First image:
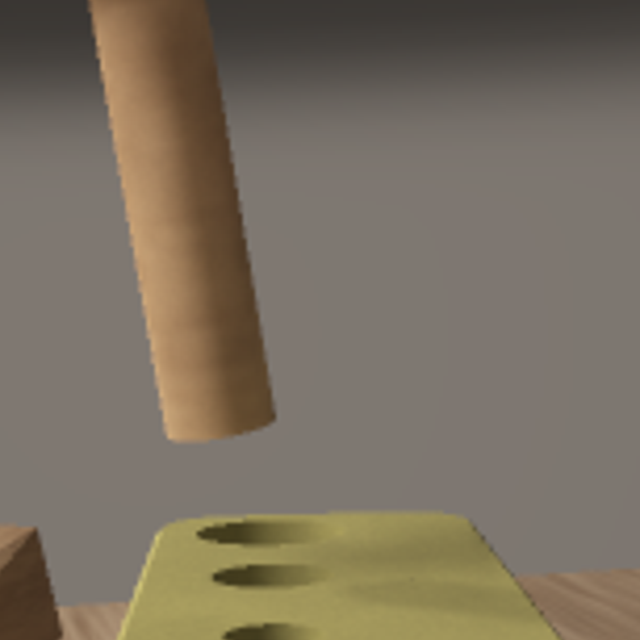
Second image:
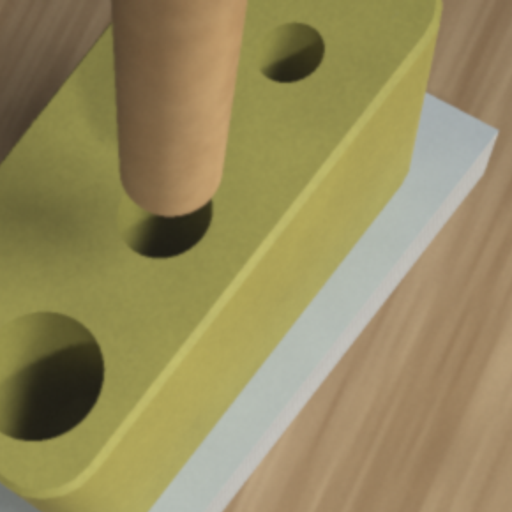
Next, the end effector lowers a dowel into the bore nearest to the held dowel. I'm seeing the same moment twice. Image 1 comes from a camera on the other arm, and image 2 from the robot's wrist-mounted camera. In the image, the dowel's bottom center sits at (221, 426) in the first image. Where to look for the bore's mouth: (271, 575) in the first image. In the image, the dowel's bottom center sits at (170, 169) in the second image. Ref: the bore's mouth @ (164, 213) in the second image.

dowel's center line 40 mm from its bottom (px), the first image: (161, 84)
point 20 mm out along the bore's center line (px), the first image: (265, 404)

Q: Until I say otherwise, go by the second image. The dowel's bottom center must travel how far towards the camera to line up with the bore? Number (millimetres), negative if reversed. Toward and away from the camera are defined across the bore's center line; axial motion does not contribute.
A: -4.9

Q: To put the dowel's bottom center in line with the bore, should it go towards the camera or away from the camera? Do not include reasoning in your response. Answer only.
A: away
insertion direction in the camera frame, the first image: [0.04, 1.00, 0.05]
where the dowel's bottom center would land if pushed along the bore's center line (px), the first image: (226, 574)

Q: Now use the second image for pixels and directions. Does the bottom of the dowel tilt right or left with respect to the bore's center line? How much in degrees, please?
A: left, 9°

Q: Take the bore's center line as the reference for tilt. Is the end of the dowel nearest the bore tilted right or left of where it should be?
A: left

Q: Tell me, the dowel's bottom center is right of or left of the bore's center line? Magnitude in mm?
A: right, 2.4 mm
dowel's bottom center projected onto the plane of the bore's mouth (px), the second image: (187, 237)

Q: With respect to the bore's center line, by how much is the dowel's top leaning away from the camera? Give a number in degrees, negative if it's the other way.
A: -2

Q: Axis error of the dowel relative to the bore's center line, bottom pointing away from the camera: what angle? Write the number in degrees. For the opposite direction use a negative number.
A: +2
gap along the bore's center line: 17.4 mm
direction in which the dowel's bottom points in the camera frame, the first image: [0.17, 0.97, 0.14]
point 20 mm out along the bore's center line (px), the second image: (140, 129)

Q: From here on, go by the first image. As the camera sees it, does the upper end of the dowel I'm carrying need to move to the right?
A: Yes

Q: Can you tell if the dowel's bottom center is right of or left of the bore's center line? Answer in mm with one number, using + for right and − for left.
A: -5.3

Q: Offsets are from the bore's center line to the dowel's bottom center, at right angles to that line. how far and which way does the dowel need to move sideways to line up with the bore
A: 5.3 mm right

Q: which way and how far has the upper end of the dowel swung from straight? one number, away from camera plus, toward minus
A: -6°

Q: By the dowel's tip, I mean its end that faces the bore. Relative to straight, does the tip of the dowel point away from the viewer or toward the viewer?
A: away
